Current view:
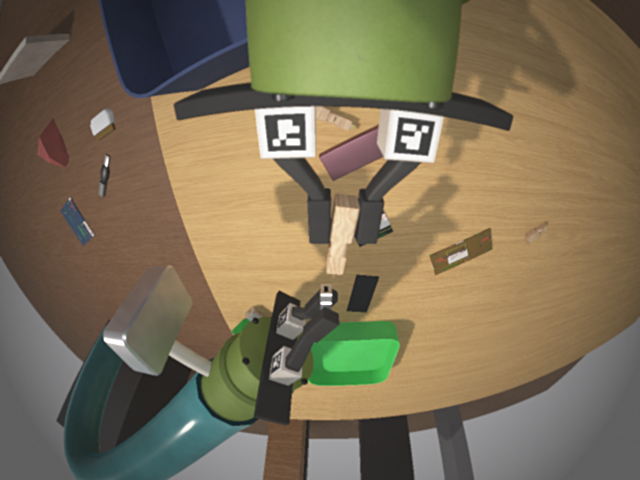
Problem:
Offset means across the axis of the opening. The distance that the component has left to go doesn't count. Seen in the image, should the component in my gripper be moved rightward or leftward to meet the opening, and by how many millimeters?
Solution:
Leftward, 3.2 mm

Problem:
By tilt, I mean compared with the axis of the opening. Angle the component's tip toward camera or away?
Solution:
toward

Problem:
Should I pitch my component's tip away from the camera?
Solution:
No.

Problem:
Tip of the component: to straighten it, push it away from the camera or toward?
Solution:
Toward

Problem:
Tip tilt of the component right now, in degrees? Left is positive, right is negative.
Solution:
+6°

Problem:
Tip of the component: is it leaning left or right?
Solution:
Left.

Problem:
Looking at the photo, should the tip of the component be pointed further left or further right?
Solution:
It should be pointed further right.
